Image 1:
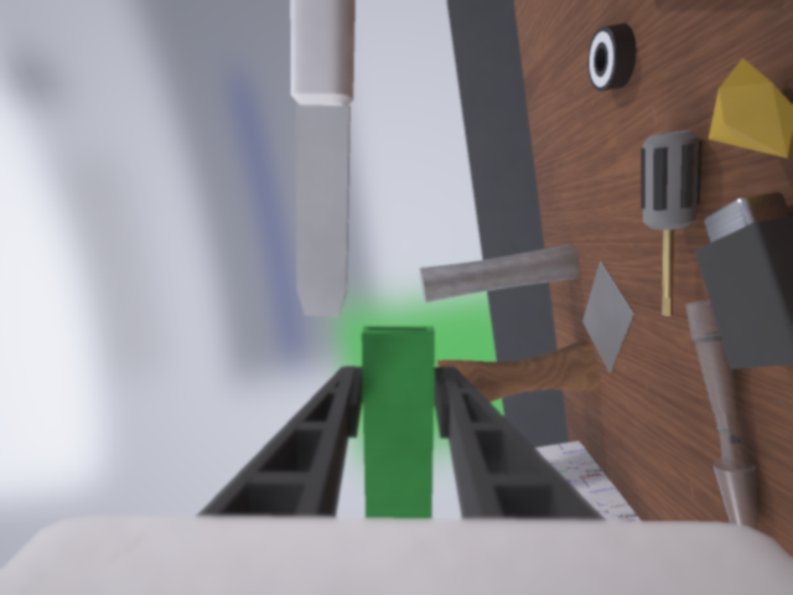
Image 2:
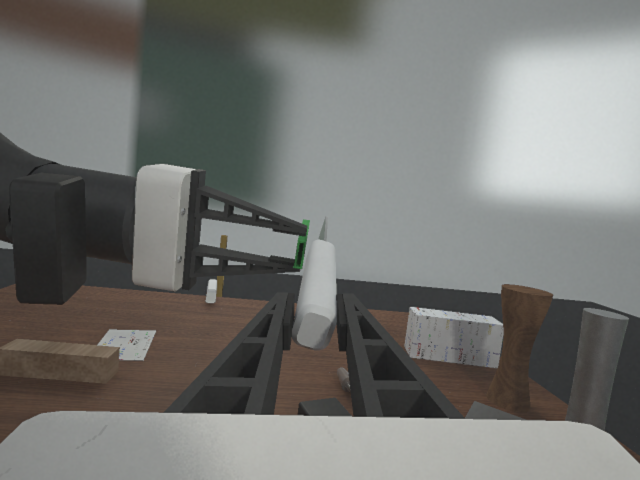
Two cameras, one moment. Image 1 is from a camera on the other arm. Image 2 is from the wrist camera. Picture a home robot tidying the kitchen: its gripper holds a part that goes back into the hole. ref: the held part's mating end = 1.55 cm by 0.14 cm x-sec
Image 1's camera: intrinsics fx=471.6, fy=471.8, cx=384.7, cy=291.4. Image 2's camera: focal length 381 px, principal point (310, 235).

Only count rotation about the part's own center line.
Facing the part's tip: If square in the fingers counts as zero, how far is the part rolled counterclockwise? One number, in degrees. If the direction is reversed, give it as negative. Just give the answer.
16.9
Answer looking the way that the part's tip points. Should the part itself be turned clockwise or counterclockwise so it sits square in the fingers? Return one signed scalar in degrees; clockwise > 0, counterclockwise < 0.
-16.9
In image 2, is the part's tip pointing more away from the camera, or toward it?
away
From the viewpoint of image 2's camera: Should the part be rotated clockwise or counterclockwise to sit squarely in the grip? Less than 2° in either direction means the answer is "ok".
counterclockwise
